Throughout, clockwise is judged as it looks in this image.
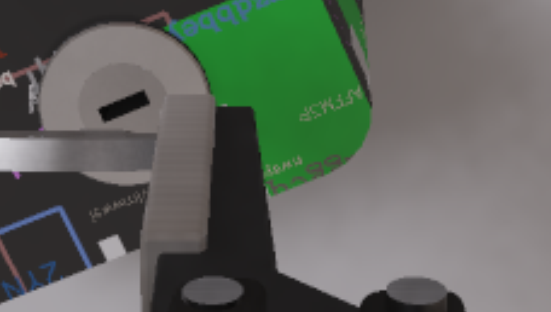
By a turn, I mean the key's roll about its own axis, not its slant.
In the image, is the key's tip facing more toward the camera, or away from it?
Away
